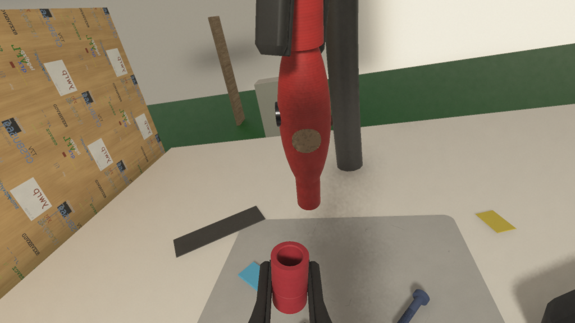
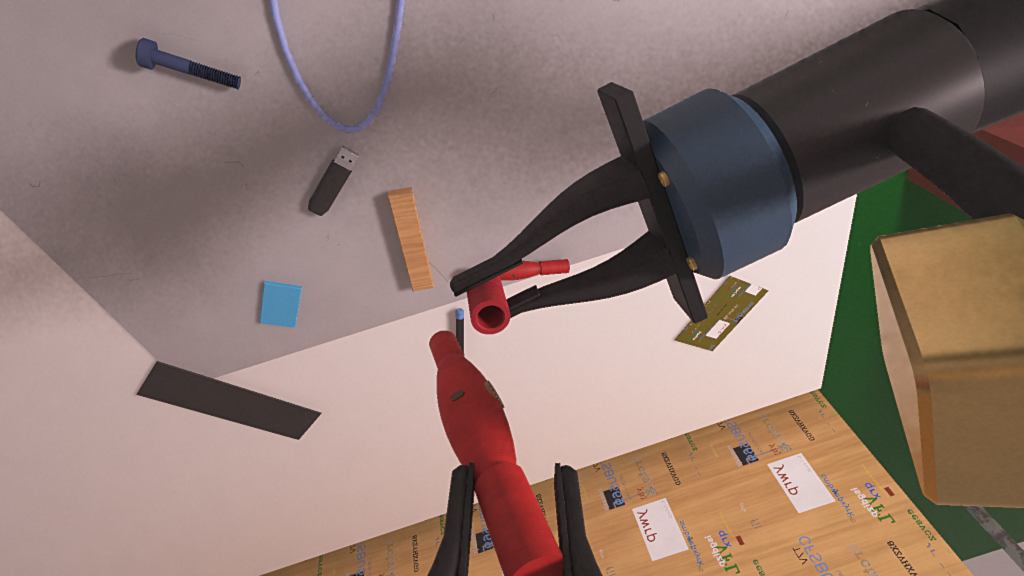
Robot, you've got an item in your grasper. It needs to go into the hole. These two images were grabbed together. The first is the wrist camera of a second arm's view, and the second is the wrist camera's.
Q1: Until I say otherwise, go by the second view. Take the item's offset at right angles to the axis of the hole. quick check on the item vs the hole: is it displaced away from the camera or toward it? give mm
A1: toward the camera, 1.3 mm
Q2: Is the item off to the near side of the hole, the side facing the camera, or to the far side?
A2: near
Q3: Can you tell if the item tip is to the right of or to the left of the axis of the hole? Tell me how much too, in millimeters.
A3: 16.7 mm left
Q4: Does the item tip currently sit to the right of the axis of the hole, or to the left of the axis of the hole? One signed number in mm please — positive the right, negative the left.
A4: -16.7
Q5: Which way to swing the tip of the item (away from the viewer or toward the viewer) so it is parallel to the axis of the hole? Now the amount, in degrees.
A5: 1° away
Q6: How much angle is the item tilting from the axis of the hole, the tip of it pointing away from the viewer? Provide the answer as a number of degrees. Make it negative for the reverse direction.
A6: -1
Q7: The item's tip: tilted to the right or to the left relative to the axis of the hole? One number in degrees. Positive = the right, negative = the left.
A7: -11
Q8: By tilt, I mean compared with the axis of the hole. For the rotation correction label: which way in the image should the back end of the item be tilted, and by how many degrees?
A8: Left, 11°
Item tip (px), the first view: (309, 202)
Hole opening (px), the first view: (289, 255)
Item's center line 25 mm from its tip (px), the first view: (306, 149)
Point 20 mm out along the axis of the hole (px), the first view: (290, 210)
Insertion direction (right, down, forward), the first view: [0.00, 0.88, 0.48]
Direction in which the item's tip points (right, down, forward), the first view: [0.08, 0.78, 0.62]
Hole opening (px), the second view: (490, 317)
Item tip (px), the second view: (442, 341)
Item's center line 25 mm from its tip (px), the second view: (462, 389)
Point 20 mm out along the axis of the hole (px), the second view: (497, 351)
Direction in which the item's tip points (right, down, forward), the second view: [-0.33, -0.45, 0.83]
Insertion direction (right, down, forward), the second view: [-0.15, -0.47, 0.87]
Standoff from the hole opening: 12.1 mm
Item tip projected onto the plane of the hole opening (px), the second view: (441, 321)
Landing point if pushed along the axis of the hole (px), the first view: (307, 226)
